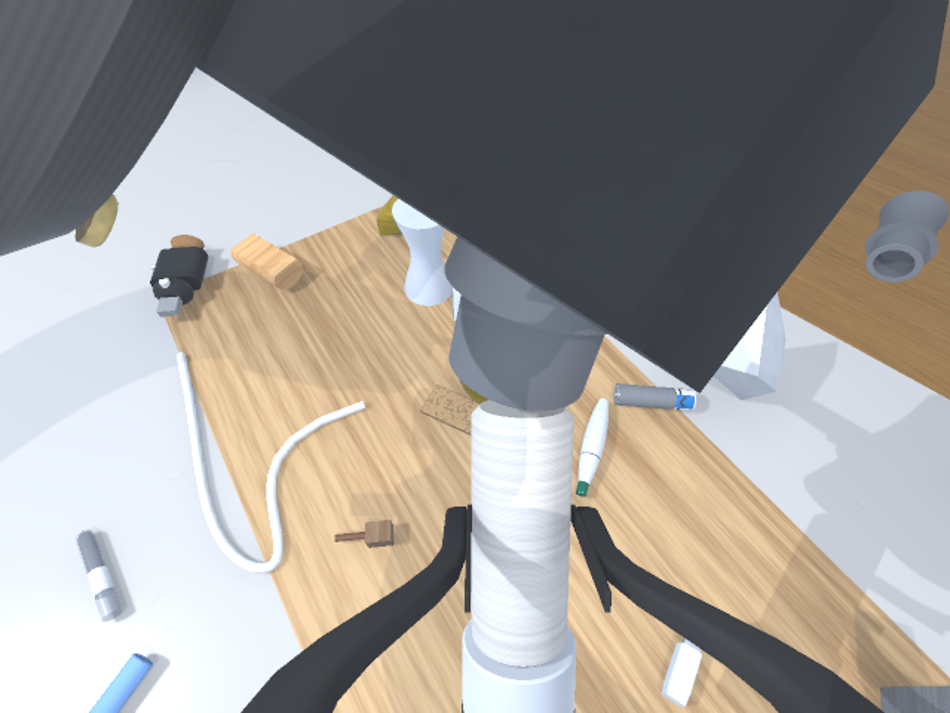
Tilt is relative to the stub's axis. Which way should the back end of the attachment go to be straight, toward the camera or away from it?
Away from the camera, by 21.7°.

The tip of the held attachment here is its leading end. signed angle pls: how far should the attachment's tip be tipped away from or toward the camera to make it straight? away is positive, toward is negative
-21.7°

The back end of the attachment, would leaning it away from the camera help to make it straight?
Yes

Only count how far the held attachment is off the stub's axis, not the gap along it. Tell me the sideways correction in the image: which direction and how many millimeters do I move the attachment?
Right, 1.5 mm

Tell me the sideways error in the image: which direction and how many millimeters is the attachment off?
Left, 1.5 mm

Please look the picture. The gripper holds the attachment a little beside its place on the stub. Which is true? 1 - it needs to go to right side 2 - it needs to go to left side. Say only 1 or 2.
1

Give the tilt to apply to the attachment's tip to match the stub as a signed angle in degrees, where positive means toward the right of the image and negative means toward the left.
+13.2°

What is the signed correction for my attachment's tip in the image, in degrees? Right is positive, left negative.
13.2°

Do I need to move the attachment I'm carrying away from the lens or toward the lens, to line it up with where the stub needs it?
I need to move it toward the lens.
